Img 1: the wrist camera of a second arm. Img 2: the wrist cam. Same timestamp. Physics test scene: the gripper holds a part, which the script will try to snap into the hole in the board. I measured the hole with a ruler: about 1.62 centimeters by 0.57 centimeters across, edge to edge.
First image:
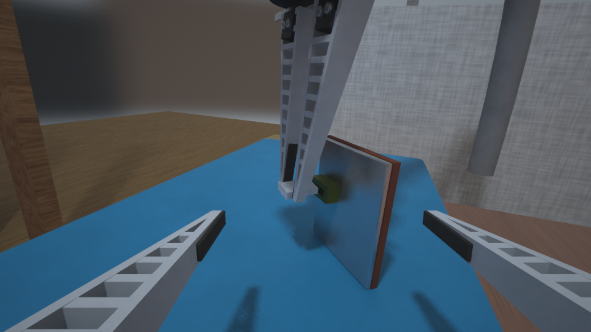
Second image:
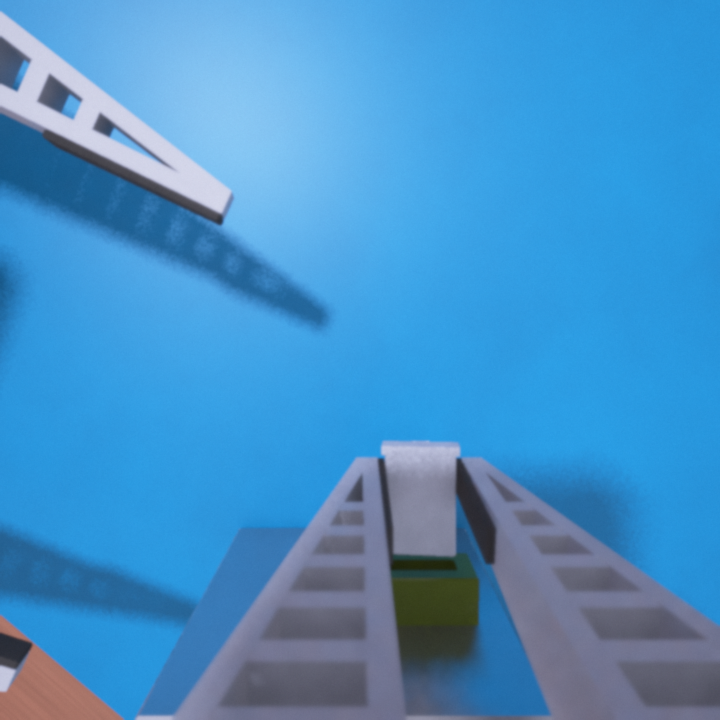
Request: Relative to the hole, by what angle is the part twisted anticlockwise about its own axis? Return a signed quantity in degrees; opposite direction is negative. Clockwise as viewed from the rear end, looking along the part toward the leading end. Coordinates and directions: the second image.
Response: -6

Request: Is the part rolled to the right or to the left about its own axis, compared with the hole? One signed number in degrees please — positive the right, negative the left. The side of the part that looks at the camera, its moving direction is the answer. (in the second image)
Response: -6

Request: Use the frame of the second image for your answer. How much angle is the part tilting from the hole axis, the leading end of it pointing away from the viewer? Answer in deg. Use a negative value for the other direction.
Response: -1

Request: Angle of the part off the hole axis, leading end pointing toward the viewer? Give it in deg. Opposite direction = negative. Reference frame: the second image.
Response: +1

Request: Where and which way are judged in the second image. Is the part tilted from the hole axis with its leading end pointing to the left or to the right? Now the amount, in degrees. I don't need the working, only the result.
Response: 0°

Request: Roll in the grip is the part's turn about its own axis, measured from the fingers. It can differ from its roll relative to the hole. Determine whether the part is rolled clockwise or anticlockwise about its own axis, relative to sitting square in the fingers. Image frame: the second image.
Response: clockwise

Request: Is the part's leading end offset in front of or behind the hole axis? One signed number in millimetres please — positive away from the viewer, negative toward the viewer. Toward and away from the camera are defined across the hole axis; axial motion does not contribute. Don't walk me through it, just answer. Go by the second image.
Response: -3.7
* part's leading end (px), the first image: [313, 185]
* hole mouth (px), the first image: [318, 189]
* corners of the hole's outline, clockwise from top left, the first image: [313, 181], [323, 189], [323, 197], [312, 188]
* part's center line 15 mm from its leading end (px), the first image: [294, 188]
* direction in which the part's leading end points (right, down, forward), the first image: [0.91, -0.10, 0.41]
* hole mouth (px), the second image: [421, 565]
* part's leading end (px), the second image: [419, 551]
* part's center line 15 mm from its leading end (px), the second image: [420, 485]
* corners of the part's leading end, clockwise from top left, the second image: [386, 545], [453, 548], [455, 557], [384, 554]
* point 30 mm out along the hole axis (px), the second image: [422, 438]
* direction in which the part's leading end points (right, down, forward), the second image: [0.00, 1.00, 0.07]
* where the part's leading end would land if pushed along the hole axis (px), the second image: [419, 572]
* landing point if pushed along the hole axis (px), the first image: [319, 185]

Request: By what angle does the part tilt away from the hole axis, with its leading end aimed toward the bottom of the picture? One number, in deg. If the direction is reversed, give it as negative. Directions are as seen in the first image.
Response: -1

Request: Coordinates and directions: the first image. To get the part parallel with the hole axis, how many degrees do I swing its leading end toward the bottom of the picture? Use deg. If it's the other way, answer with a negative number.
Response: +1
